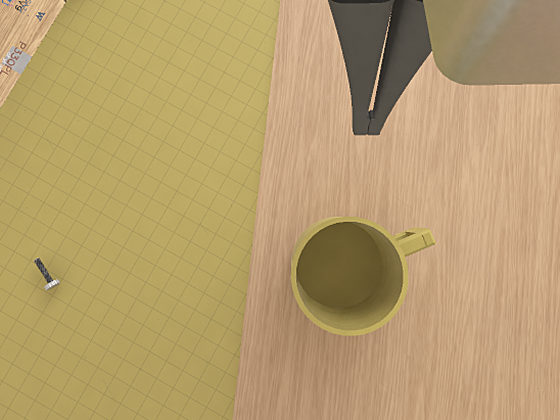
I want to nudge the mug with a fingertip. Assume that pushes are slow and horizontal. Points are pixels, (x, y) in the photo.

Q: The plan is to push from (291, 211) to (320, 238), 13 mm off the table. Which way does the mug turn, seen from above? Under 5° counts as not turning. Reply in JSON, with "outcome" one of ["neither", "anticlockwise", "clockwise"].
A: {"outcome": "neither"}
